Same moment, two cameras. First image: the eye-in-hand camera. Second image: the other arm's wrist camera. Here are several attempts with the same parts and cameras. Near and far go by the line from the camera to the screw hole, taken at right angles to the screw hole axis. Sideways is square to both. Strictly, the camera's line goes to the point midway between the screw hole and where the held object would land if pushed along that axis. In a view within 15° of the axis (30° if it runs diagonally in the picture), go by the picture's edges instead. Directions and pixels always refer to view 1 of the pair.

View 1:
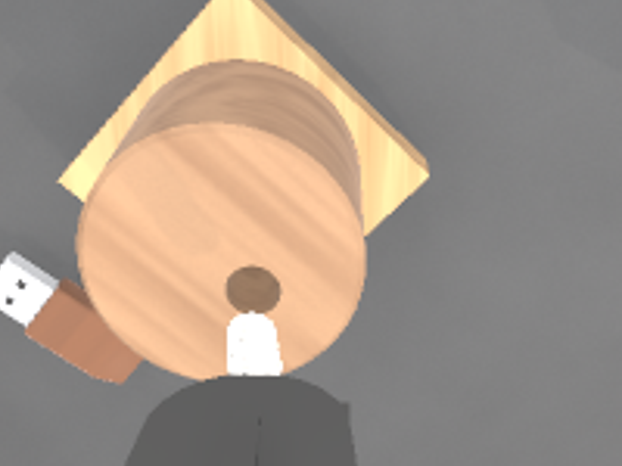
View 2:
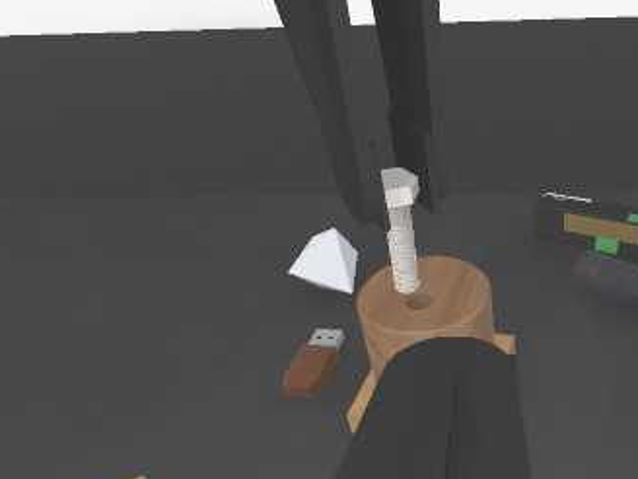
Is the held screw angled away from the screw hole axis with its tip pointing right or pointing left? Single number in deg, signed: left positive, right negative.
+7.6
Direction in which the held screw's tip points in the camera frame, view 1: [-0.13, -0.52, 0.84]

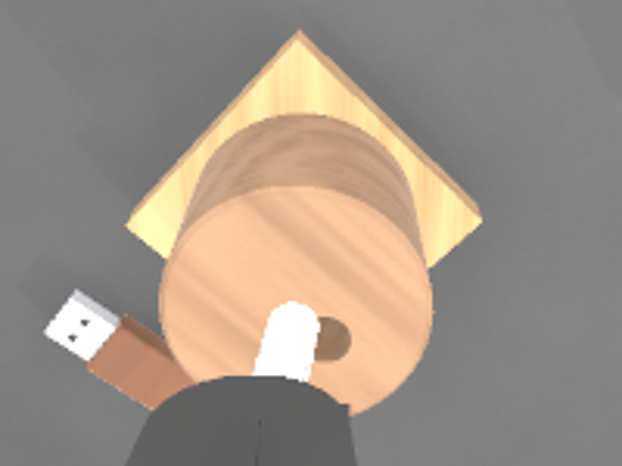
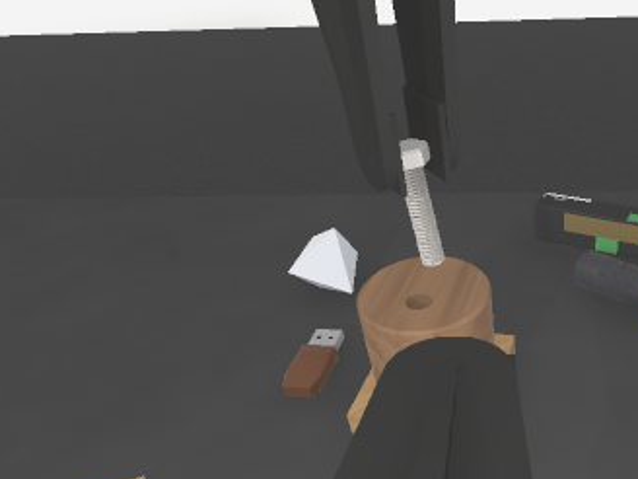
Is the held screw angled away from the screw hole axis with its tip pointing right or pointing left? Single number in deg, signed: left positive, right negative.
-5.3
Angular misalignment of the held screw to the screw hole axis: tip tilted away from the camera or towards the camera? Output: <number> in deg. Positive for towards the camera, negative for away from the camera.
+4.1
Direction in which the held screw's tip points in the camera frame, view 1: [0.10, -0.57, 0.82]

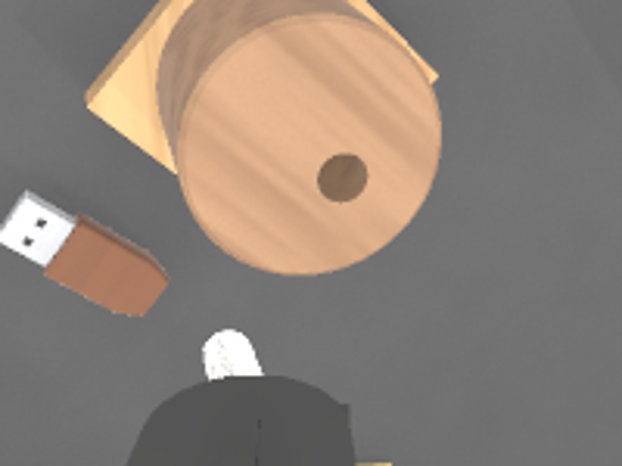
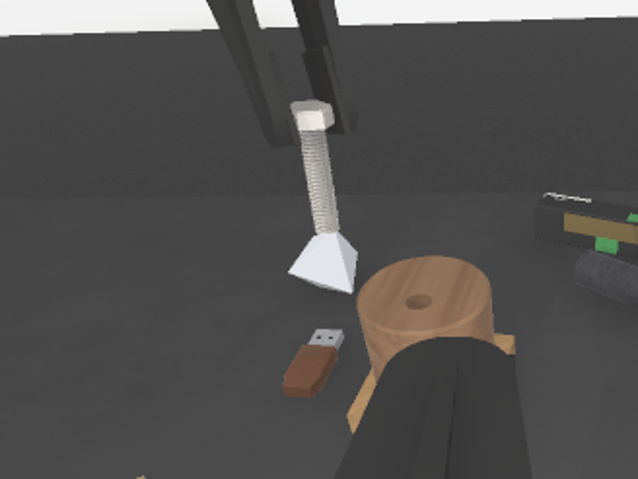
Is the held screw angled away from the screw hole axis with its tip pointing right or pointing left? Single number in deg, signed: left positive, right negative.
+1.9
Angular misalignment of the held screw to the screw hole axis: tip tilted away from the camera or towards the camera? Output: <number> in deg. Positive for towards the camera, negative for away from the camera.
-4.6
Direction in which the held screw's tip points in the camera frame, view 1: [-0.26, -0.44, 0.86]

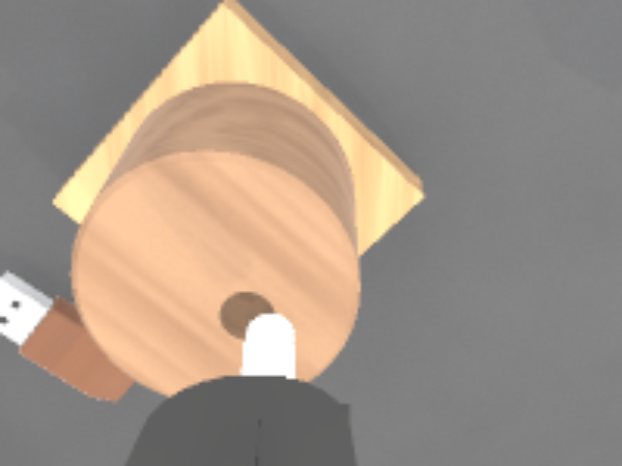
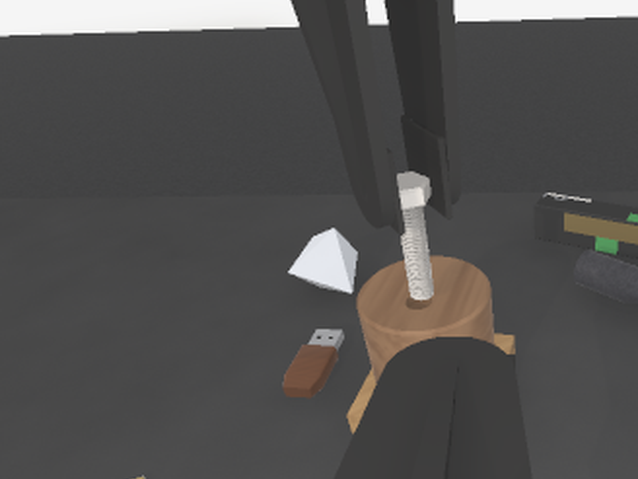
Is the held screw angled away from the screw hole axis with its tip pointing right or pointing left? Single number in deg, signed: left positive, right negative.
+1.4
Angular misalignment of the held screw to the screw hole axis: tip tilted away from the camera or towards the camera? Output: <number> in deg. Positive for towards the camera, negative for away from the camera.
0.0
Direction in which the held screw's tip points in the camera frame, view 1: [-0.03, -0.52, 0.85]

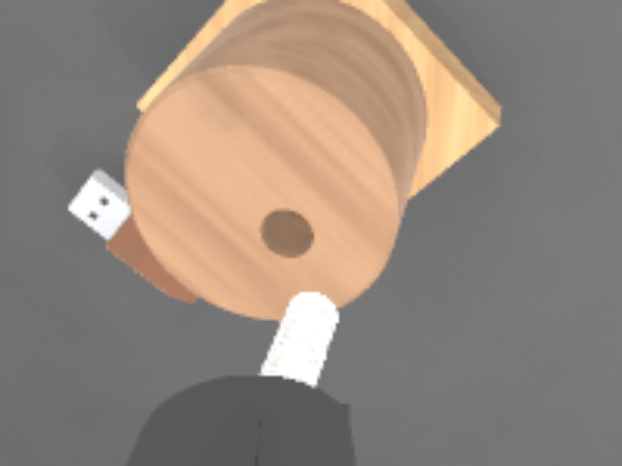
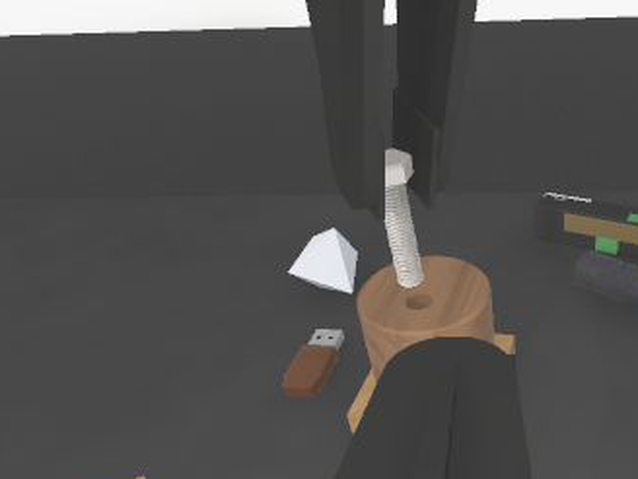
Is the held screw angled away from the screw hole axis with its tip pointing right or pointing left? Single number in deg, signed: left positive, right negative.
+0.9
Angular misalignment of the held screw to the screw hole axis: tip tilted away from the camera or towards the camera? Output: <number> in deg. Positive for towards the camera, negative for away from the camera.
+1.9
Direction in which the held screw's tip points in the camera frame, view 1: [0.20, -0.61, 0.77]
